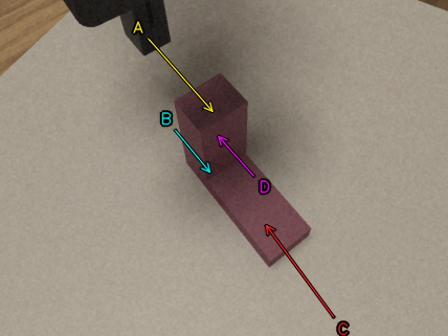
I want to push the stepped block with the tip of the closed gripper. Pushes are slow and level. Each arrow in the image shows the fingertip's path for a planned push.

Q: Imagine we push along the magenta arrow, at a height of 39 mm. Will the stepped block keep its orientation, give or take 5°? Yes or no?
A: Yes
